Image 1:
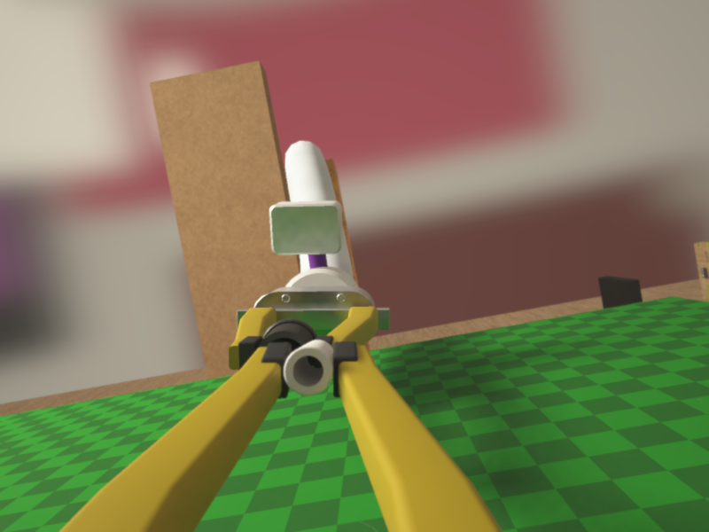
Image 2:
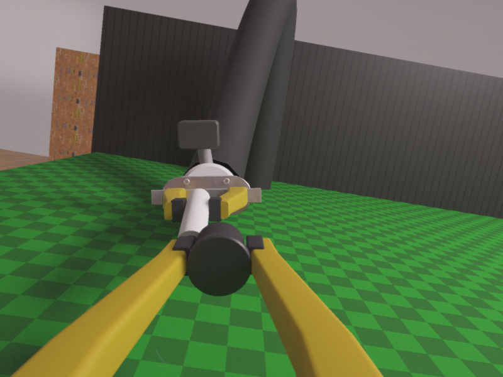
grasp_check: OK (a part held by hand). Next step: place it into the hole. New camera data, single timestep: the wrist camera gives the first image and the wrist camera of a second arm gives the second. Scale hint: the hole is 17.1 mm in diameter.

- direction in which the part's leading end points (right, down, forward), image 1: [-0.03, 0.11, 0.99]
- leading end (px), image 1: [318, 357]
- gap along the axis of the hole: 1.1 mm
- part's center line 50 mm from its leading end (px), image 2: [198, 203]
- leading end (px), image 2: [191, 243]
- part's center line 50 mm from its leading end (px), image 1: [310, 368]
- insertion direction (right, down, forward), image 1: [-0.03, -0.03, 1.00]
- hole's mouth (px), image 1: [284, 359]
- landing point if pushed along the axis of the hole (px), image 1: [318, 356]
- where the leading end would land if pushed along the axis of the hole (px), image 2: [191, 244]
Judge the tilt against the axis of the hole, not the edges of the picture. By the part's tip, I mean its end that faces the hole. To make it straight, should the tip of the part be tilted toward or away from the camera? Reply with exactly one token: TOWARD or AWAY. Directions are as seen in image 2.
TOWARD
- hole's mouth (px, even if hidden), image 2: [220, 245]
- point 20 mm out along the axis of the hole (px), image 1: [277, 372]
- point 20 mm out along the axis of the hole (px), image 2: [220, 232]
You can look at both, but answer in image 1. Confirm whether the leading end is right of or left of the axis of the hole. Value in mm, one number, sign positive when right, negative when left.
+13.0
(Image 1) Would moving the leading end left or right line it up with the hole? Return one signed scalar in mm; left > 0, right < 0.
+13.0
